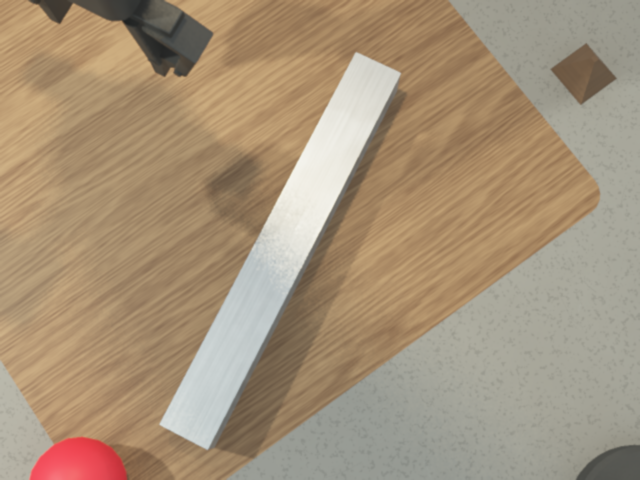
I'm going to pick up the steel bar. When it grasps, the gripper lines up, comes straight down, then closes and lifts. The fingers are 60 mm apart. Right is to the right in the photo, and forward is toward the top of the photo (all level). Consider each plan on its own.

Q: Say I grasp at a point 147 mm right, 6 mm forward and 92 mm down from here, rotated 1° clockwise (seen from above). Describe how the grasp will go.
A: It swings in the fingers, since they grip too far from its center of mass.

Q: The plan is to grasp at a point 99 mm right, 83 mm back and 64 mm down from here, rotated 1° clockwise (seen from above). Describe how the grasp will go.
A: The fingers miss it, and close on air.
